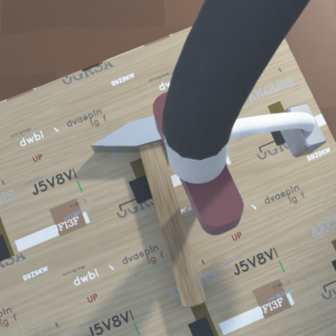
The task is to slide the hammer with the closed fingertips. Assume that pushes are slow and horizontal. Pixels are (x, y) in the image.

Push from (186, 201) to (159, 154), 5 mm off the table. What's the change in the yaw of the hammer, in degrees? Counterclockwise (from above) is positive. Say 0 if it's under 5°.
-19
